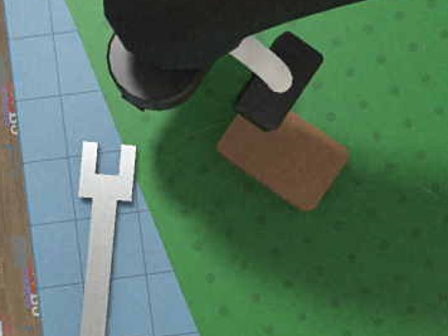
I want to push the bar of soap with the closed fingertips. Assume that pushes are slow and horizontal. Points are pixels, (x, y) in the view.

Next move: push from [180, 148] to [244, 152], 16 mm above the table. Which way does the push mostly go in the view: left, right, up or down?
right

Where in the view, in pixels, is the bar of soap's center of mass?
[281, 151]

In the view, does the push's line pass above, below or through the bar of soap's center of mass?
Through it

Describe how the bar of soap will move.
It slides along with almost no turn.
